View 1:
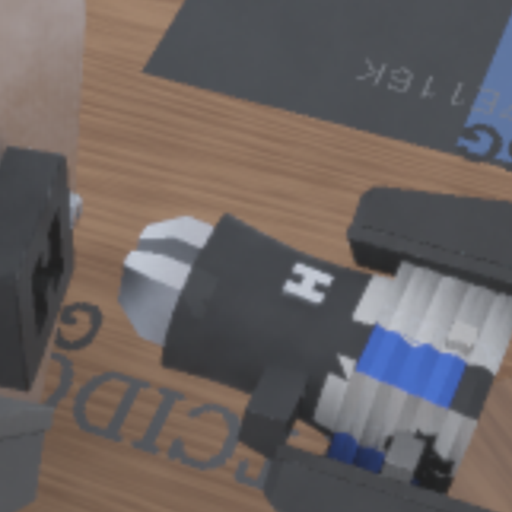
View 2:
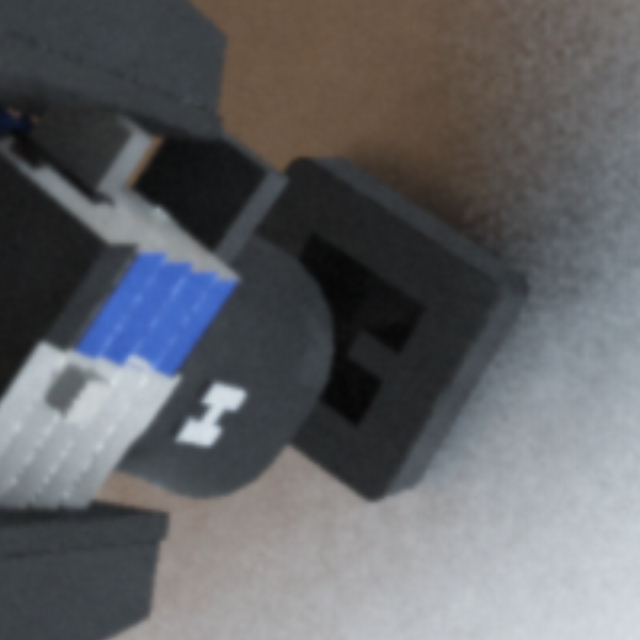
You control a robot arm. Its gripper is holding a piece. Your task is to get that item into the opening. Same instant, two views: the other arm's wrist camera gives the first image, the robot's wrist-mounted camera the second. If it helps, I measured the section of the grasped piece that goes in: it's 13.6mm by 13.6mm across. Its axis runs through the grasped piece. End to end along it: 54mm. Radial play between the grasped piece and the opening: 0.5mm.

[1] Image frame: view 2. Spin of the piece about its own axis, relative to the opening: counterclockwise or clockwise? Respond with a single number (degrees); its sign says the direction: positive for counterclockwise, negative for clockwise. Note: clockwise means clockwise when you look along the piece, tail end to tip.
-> -2

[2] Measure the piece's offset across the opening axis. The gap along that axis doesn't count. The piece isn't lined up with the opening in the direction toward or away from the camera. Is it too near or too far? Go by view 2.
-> Too far

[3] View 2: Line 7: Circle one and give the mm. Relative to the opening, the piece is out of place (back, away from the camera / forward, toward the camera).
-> Back, away from the camera, 2.9 mm

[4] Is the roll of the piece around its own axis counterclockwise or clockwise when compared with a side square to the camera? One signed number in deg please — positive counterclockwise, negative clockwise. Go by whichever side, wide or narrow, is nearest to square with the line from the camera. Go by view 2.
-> -22

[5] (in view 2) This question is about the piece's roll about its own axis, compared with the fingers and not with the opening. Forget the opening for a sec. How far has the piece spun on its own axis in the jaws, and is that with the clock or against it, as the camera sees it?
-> 28 degrees with the clock

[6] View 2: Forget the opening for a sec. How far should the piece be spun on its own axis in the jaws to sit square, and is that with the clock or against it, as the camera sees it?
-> 28 degrees against the clock
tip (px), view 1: [132, 263]
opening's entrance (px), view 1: [48, 273]
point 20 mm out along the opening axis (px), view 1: [179, 296]
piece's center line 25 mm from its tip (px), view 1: [288, 327]
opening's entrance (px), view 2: [335, 329]
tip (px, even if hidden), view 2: [264, 378]
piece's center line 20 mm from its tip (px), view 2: [162, 350]
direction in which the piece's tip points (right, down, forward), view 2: [0.48, 0.15, 0.86]
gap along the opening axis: 11.8 mm
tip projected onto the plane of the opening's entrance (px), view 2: [316, 367]
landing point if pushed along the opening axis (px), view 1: [56, 250]
